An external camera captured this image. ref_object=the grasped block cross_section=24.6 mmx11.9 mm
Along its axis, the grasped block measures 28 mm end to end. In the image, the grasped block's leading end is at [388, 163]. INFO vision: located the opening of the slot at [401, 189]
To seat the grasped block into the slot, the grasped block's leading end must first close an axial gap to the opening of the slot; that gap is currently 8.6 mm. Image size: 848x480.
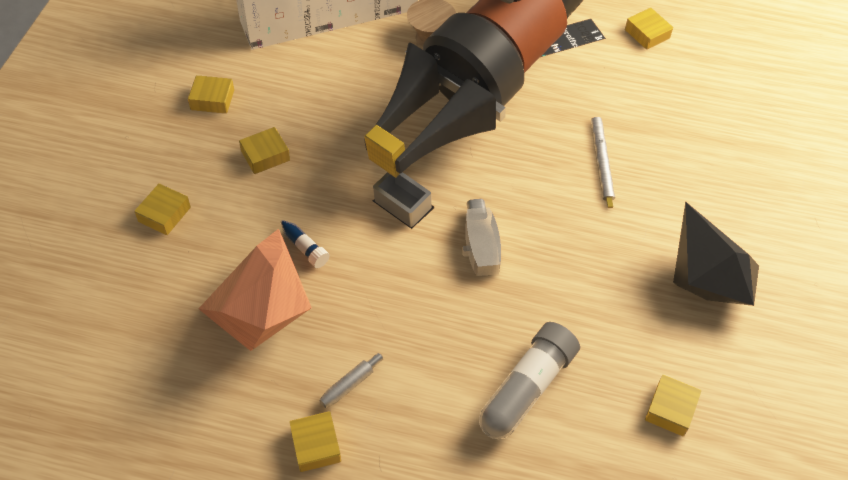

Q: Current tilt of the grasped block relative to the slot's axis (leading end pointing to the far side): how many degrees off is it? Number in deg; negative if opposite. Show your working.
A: Leading end at [388, 163]
20 mm back along its center line: [385, 146]
If it were straight, that would be at [386, 145]
The difference has a component of 0.8 px to the near side
At about 1.21 px/mm, that's 0.8 / 1.21 = 0.7 mm
Its rear end leans asin(0.7 / 20) = 2° that way, so its leading end points to the far side
Answer: 2
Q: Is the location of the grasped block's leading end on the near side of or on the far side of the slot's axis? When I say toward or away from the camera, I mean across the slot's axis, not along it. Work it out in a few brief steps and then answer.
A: Leading end at [388, 163], slot at [401, 189]
Gap along the axis ≈ 8.6 mm
Pushed straight in, it lands at [388, 170]
Its miss has a component of 20.2 px to the far side
Scale that way ≈ 1.2 px/mm
Offset = 20.2 / 1.2 = 16.8 mm
Answer: far side
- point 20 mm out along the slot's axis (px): [400, 172]
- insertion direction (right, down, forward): [0.04, 0.52, 0.85]
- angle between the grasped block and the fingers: 89 deg
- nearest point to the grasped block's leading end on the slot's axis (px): [401, 182]
